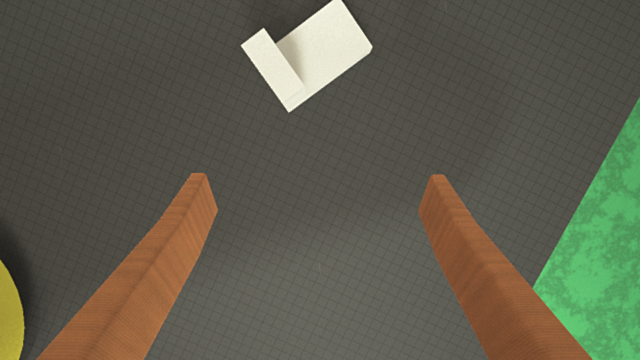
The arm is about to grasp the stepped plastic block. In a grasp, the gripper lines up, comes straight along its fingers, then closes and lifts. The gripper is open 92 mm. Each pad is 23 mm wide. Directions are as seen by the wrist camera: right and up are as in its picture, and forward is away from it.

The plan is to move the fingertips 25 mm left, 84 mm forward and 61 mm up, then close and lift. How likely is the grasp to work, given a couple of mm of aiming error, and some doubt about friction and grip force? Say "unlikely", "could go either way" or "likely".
could go either way
